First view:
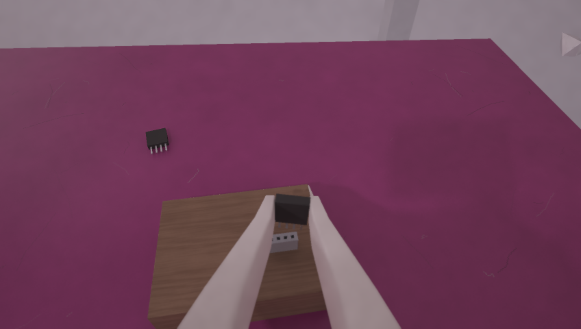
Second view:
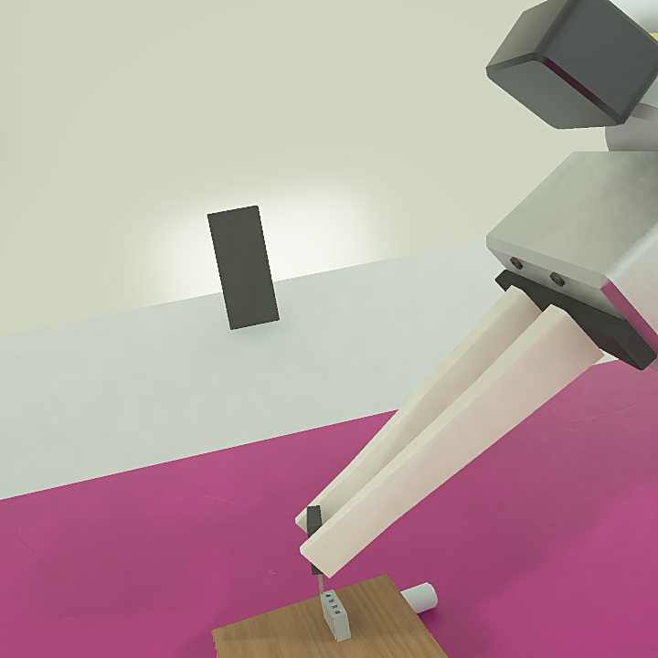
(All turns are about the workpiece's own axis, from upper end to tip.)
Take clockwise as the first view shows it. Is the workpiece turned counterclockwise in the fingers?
No
